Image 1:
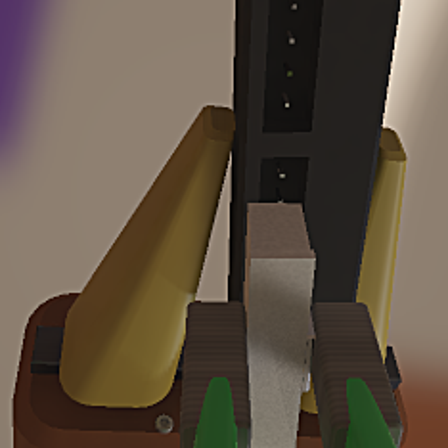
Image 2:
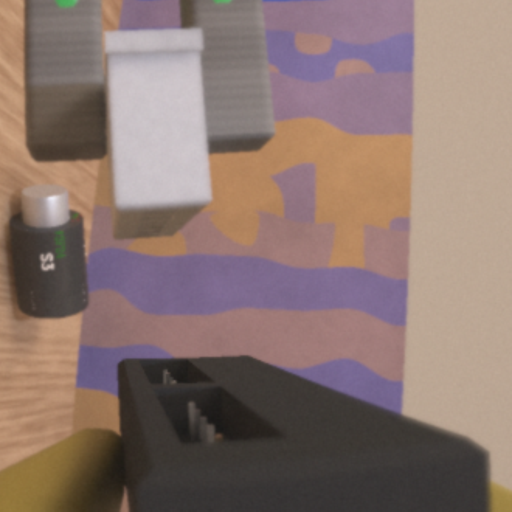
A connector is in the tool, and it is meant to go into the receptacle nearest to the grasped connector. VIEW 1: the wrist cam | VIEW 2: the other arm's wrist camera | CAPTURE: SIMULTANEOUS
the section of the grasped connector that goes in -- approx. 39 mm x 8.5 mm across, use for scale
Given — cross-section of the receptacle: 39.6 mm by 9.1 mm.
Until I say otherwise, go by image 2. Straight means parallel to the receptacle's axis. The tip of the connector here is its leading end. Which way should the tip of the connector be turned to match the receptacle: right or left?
Left
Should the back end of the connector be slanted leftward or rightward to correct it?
It should be slanted rightward.
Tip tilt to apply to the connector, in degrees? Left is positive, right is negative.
+4°
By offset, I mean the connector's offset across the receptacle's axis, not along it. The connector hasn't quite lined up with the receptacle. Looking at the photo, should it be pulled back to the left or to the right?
It should be pulled back to the right.
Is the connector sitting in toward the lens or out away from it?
out
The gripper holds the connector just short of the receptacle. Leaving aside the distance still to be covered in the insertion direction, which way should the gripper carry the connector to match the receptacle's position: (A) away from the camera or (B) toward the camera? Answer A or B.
B
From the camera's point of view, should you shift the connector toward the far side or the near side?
The near side
